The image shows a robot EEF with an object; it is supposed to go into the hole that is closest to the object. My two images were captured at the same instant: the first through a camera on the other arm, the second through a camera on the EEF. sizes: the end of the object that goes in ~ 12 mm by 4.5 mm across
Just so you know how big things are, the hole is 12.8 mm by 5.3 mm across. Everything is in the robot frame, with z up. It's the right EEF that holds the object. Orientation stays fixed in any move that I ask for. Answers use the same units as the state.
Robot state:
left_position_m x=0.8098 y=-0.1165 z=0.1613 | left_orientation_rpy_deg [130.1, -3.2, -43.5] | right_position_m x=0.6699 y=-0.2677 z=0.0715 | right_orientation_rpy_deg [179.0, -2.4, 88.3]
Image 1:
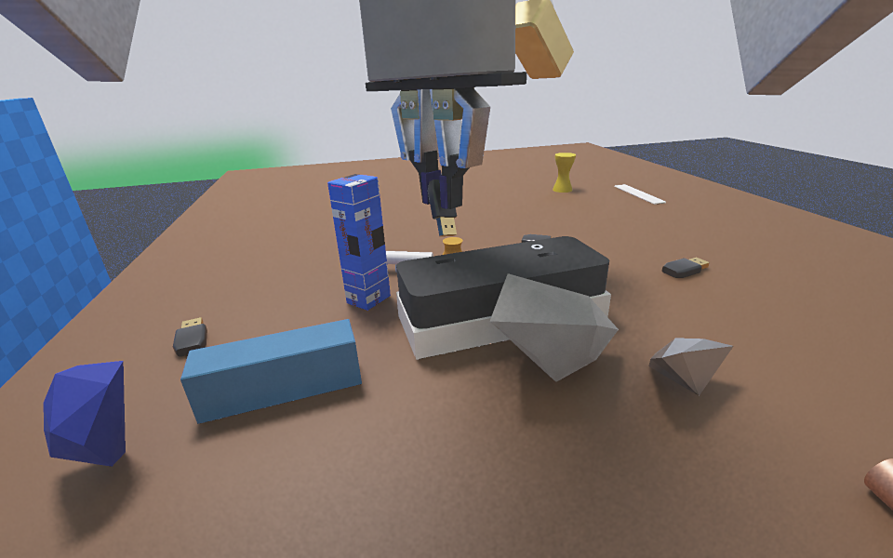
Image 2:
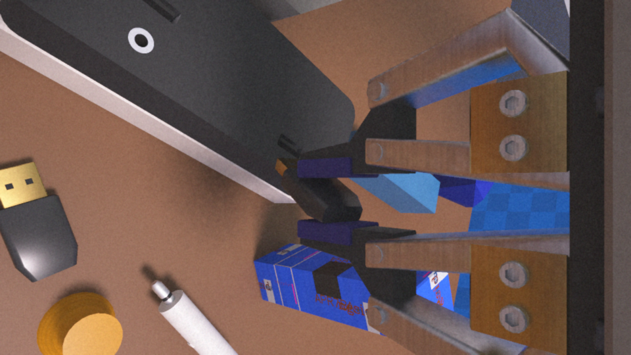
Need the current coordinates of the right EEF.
x=0.6699 y=-0.2677 z=0.0715
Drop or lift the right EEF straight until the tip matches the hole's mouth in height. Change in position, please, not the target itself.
x=0.0000 y=0.0000 z=-0.0123
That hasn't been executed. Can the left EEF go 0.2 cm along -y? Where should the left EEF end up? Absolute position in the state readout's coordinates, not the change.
x=0.8098 y=-0.1185 z=0.1613
